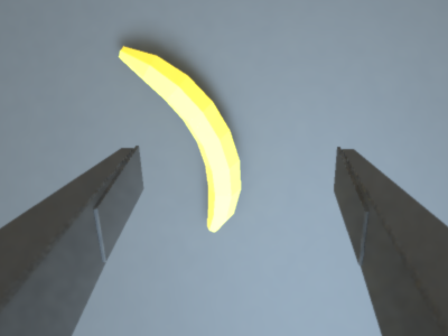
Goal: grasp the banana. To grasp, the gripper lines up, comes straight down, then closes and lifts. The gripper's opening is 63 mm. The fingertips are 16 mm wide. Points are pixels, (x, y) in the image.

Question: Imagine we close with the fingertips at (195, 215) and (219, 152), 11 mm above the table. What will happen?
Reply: A finger hits the banana on the way in.
